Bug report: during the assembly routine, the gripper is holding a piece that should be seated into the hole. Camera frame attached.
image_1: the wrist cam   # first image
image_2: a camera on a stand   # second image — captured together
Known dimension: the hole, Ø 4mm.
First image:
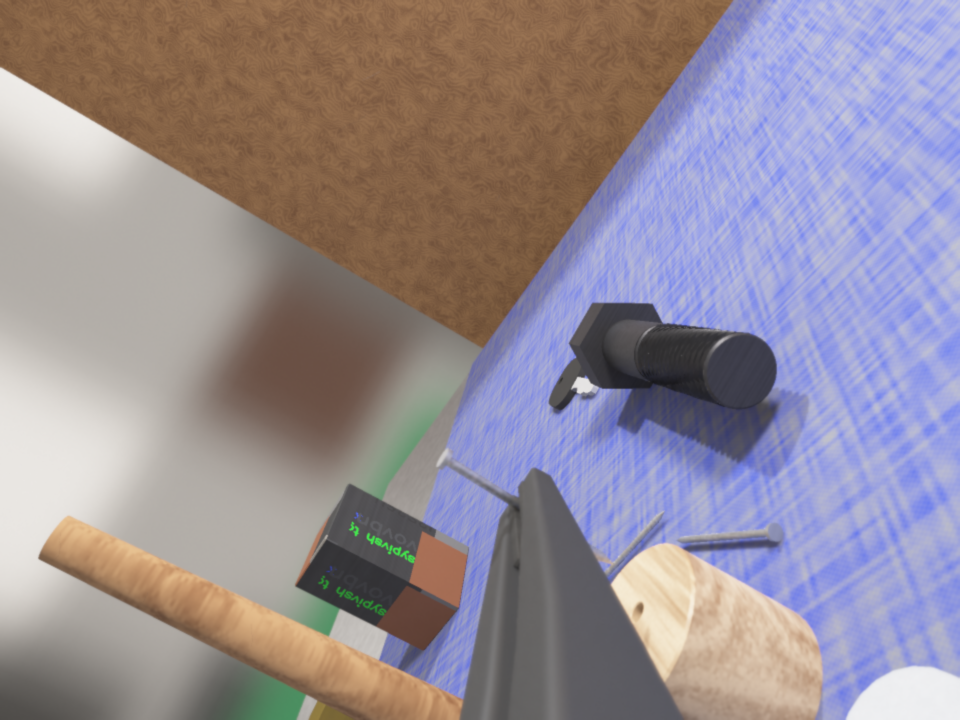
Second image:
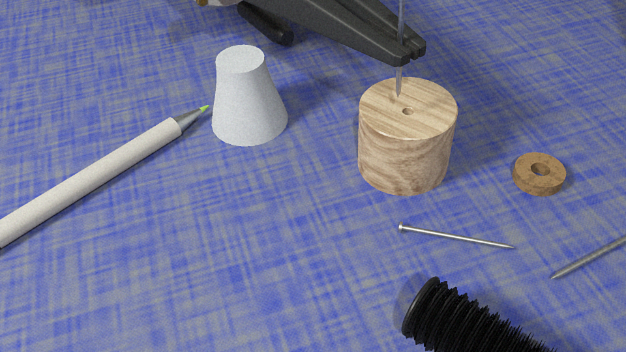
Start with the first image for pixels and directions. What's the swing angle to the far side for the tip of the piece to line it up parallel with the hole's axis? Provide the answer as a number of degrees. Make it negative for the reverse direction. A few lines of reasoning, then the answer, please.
If it were straight, the piece would be seen about 65° from end-on
It's seen about 64° from end-on
Its back end leans 65 - 64 = 1° to the near side, so its tip points to the far side
Final answer: -1
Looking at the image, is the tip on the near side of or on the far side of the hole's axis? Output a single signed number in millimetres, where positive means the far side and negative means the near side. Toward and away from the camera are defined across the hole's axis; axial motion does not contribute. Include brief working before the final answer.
The first image: tip at [613, 564], hole at [636, 612]
The second image: tip at [397, 97], hole at [408, 110]
Let g be the gap along the axis, d the offset away from the first image's camera, and s the offset downward in the first image
s ≈ -5.9 mm
In the first image it looks 7.5 mm out along the axis: 0.89 g + 0.47 d + 0.01 s = 7.5
In the second image it looks -3.9 mm across the axis (right is positive): 0.95 d + 0.3 s = -3.9
Solving: g = 9.7 mm, d = -2.2 mm
Final answer: -2.2
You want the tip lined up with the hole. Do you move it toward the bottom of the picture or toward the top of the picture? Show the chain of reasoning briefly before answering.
Tip at [613, 564], hole at [636, 612]
Gap along the axis ≈ 9.7 mm
Pushed straight in, it lands at [655, 587]
Its miss has a component of 31.0 px toward the top of the picture
Scale that way ≈ 5.3 px/mm
Offset = 31.0 / 5.3 = 5.8 mm
Final answer: Down
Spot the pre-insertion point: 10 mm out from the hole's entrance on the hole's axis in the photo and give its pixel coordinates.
[593, 589]
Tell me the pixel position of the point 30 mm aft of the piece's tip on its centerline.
[482, 482]
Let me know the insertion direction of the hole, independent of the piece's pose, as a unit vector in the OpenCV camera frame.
[0.85, 0.50, 0.16]
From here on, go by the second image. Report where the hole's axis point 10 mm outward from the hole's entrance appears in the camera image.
[410, 88]
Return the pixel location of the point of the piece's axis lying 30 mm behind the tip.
[401, 20]
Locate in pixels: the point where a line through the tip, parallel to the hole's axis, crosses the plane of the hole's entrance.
[396, 119]
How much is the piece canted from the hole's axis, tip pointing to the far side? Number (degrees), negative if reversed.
3
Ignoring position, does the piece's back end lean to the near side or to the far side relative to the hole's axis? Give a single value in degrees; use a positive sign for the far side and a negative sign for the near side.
-3
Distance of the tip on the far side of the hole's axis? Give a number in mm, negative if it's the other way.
-4.9
